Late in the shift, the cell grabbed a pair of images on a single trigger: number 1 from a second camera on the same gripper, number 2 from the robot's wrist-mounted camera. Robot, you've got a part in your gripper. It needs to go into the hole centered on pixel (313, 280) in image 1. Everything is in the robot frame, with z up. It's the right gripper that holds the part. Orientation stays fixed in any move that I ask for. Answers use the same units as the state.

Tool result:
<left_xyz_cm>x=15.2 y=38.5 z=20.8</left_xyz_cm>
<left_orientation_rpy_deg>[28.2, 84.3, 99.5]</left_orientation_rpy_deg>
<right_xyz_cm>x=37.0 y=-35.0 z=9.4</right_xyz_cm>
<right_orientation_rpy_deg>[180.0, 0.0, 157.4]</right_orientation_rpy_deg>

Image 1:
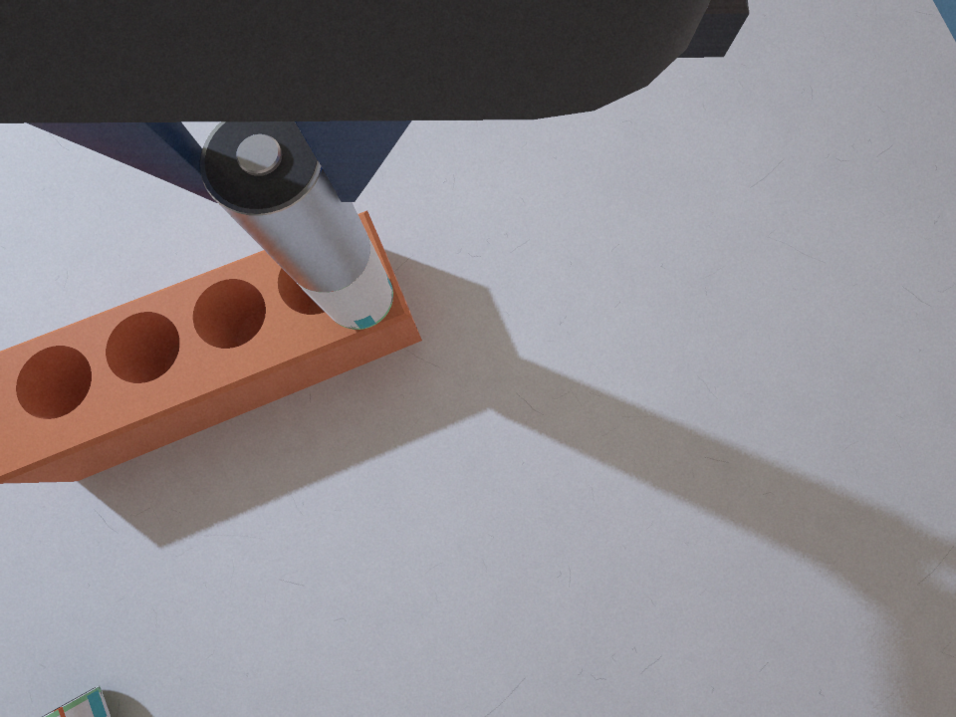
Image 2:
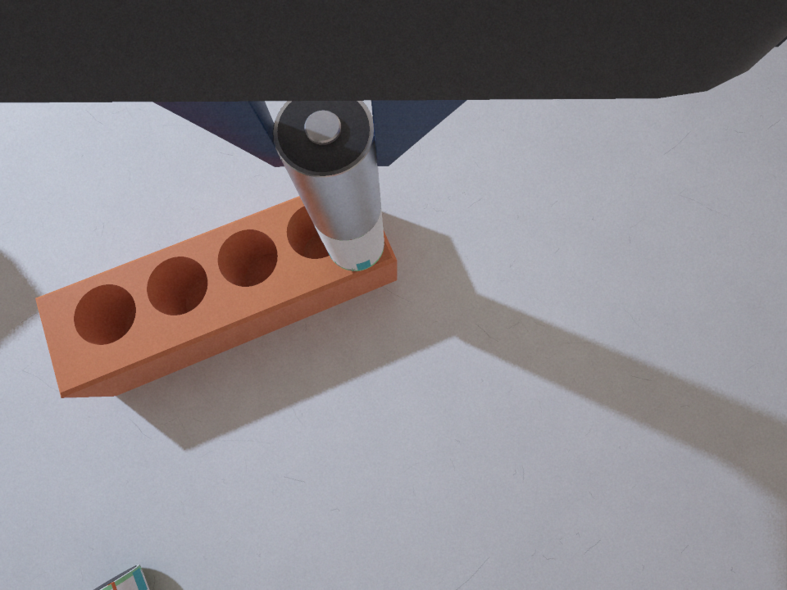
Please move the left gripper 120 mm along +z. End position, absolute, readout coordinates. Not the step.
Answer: x=15.2 y=38.5 z=32.8
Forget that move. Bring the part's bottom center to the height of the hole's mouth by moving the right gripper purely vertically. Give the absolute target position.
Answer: x=37.0 y=-35.0 z=9.0
